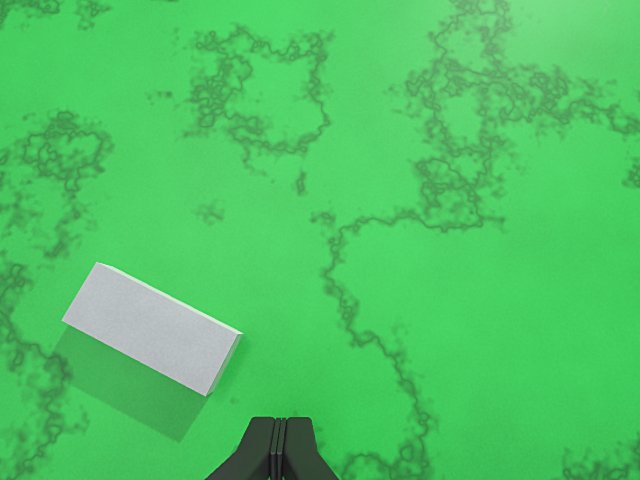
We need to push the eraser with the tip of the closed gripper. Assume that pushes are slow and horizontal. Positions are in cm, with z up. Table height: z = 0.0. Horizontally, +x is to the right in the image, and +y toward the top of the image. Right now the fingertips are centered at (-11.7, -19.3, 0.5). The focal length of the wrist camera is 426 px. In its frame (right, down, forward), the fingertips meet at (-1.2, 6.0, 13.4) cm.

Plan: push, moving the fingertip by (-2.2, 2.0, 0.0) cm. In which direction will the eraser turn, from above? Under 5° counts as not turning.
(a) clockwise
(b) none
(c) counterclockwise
b

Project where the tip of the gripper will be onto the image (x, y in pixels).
(214, 363)

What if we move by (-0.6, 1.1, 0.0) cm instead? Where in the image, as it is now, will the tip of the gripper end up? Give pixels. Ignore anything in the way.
(264, 392)

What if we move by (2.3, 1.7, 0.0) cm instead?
(353, 375)

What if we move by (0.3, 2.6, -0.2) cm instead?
(293, 344)
